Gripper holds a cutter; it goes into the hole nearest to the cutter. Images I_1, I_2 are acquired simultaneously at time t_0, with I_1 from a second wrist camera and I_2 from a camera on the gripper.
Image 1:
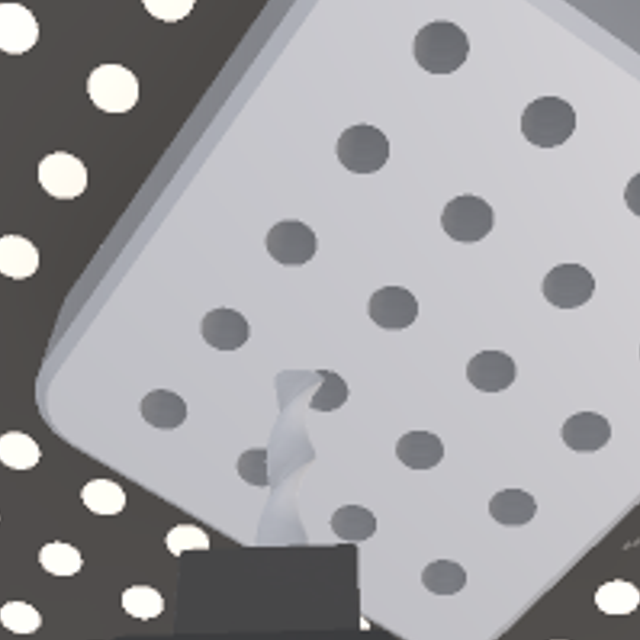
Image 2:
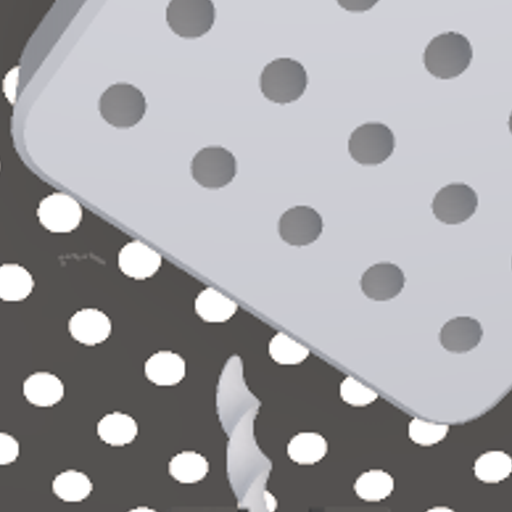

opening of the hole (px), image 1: (362, 149)
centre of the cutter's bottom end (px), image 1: (299, 378)
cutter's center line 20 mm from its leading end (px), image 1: (283, 529)
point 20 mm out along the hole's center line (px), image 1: (345, 252)
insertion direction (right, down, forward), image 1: [0.14, -0.70, 0.70]
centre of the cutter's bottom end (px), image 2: (232, 373)
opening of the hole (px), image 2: (213, 167)
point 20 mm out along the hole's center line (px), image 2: (218, 254)
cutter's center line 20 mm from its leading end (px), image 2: (253, 488)
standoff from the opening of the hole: 39 mm
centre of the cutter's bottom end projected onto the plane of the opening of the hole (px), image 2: (221, 185)
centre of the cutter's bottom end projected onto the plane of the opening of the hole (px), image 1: (340, 158)

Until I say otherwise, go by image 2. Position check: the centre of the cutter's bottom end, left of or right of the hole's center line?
right

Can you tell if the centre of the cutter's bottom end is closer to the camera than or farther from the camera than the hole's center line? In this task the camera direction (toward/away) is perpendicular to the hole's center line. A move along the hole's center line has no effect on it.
farther

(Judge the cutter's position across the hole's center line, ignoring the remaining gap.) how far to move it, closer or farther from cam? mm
closer, 2 mm

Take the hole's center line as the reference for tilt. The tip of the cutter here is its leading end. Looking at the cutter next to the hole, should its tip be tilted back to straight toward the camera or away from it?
Its tip should be tilted back toward the camera.

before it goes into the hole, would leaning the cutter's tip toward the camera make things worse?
no
